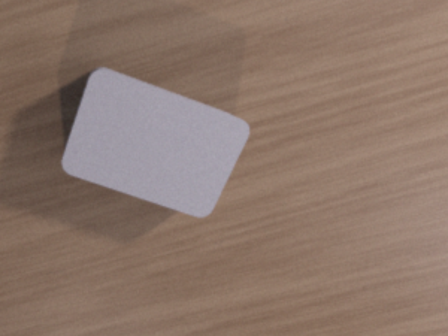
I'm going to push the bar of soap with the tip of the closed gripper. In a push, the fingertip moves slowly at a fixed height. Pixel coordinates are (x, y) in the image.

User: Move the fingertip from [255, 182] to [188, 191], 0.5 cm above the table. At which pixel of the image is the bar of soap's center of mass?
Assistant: [151, 142]

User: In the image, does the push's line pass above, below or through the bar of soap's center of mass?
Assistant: Below it

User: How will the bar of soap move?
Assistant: It slides, and turns clockwise by about 15° (seen from above).
